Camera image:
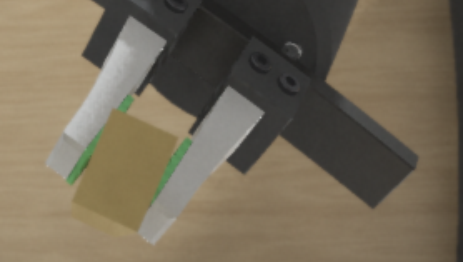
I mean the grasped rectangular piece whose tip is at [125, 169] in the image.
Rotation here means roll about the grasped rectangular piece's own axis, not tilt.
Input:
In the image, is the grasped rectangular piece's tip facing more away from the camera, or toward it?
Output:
Toward

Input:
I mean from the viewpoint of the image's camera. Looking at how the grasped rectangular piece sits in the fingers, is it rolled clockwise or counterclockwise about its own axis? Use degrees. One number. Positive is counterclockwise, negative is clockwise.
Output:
+12

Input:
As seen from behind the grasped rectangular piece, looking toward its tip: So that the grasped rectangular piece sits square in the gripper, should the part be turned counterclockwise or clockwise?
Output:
Counterclockwise

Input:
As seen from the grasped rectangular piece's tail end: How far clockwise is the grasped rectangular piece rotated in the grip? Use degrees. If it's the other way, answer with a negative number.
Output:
+12
